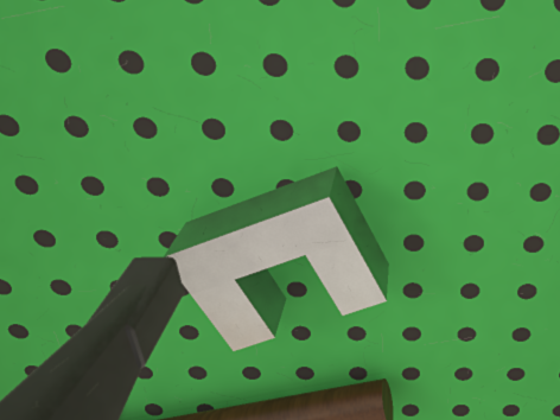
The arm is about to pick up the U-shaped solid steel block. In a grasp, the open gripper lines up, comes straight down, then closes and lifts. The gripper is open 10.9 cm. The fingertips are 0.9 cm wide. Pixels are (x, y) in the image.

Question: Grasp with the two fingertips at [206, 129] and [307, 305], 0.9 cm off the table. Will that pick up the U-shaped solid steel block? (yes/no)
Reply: yes
